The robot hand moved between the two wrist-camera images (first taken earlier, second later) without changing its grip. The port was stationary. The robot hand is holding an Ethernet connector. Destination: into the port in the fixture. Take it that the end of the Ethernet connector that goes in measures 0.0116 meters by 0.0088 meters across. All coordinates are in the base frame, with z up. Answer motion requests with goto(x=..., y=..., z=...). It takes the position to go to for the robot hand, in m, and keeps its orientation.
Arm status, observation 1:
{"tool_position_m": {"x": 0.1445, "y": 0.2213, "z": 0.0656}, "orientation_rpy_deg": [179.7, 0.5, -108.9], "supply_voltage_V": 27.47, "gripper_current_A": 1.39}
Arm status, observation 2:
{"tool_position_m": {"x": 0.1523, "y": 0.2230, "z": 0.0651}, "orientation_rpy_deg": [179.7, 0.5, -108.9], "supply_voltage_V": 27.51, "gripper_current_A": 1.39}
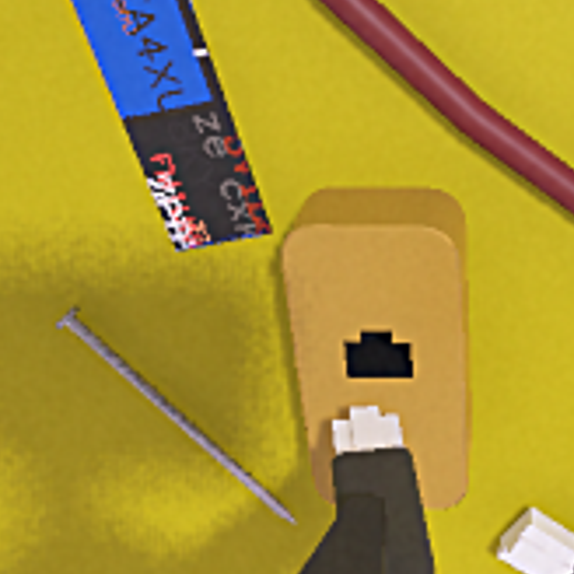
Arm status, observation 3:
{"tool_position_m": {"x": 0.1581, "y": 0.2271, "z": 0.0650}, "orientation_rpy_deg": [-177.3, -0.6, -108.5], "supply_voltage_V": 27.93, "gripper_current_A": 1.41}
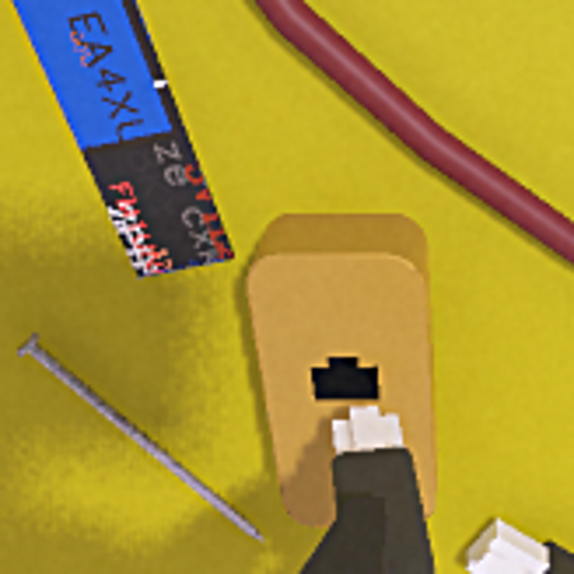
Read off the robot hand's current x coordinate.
0.1581
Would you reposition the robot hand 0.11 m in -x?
goto(x=0.0481, y=0.2271, z=0.0650)
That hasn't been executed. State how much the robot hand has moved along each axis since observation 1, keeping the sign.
{"x": 0.0136, "y": 0.0058, "z": -0.0006}
